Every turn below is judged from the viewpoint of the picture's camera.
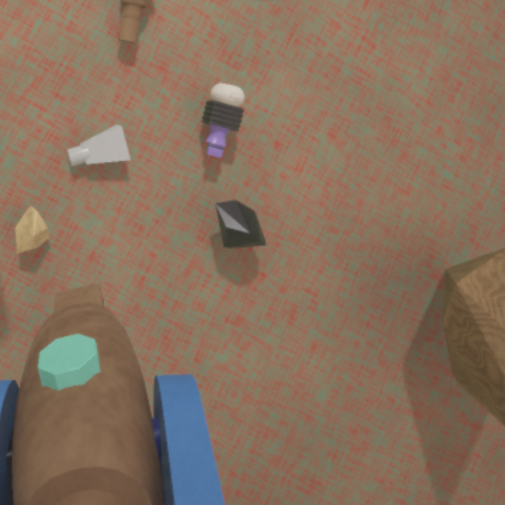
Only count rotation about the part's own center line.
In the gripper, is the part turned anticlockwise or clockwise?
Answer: anticlockwise

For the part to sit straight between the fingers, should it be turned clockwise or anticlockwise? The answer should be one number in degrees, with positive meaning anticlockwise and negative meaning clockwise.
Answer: -9.9
